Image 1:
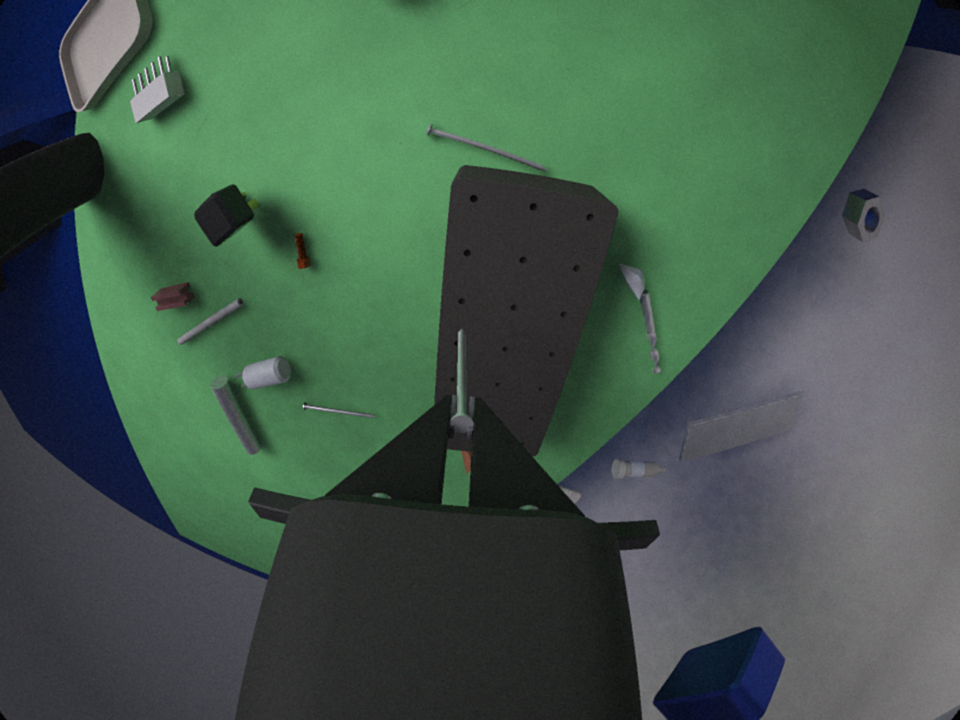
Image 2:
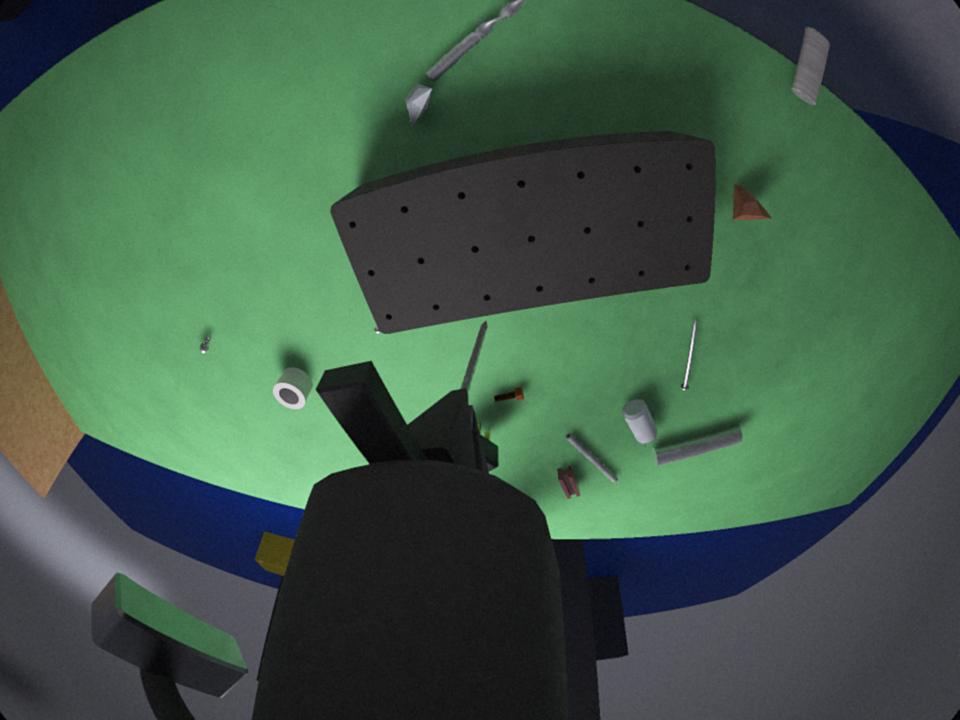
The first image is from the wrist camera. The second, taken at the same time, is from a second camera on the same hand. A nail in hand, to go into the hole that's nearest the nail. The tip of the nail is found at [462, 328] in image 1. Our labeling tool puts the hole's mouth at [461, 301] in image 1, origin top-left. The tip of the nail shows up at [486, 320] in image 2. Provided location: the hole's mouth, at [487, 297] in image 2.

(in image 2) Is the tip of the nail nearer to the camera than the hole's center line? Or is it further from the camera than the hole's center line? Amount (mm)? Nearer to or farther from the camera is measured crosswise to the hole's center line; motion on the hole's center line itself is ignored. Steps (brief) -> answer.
Image 2: tip at [486, 320], hole at [487, 297]
Image 1: tip at [462, 328], hole at [461, 301]
Let g be the gap along the axis, d the offset away from image 2's camera, and s the offset to the right in image 2
s ≈ -0.3 mm
In image 2 it looks 11.4 mm out along the axis: 0.48 g + 0.87 d = 11.4
In image 1 it looks 13.6 mm out along the axis: 0.5 g - 0.18 d + 0.85 s = 13.6
Solving: g = 27.1 mm, d = -1.8 mm
Answer: nearer, 1.8 mm
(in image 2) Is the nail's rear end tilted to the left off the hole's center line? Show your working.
Tip at [486, 320]
30 mm back along its center line: [474, 357]
If it were straight, that would be at [485, 358]
The difference has a component of 10.5 px to the left
At about 2.33 px/mm, that's 10.5 / 2.33 = 4.5 mm
Its rear end leans asin(4.5 / 30) = 9° that way, so its tip points to the right
Answer: yes
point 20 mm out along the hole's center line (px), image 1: [459, 320]
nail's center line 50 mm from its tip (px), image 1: [461, 385]
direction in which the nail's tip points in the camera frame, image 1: [-0.04, -0.51, 0.86]
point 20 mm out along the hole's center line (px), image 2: [486, 316]
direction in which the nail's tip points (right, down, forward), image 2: [0.18, -0.60, 0.78]
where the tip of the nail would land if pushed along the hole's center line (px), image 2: [486, 294]
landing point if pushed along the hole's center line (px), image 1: [465, 302]
